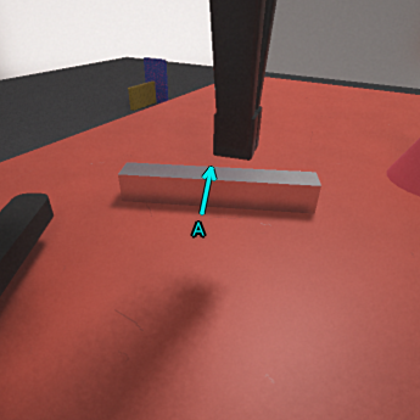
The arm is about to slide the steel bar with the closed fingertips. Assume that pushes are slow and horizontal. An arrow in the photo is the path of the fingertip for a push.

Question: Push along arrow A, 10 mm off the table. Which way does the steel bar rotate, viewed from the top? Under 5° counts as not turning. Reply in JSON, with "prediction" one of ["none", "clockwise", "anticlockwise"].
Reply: {"prediction": "clockwise"}
